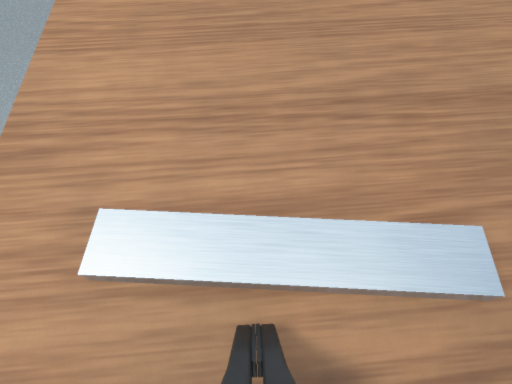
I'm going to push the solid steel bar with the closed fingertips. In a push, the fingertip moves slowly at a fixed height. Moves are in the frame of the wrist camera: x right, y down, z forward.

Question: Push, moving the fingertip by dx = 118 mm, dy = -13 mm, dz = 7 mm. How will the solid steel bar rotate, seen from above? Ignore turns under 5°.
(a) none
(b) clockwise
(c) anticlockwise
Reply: a

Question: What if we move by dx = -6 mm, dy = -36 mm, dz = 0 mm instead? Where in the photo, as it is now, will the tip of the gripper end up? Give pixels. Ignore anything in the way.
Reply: (243, 253)

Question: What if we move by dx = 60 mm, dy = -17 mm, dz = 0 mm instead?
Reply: (386, 294)

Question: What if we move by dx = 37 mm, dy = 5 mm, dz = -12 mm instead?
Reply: (343, 356)
